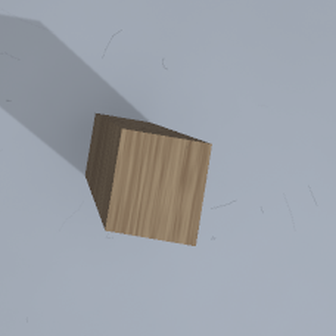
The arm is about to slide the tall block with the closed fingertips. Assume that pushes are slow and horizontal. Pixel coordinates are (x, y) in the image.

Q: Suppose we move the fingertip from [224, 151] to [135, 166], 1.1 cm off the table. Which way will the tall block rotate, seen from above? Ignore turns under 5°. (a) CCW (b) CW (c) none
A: b
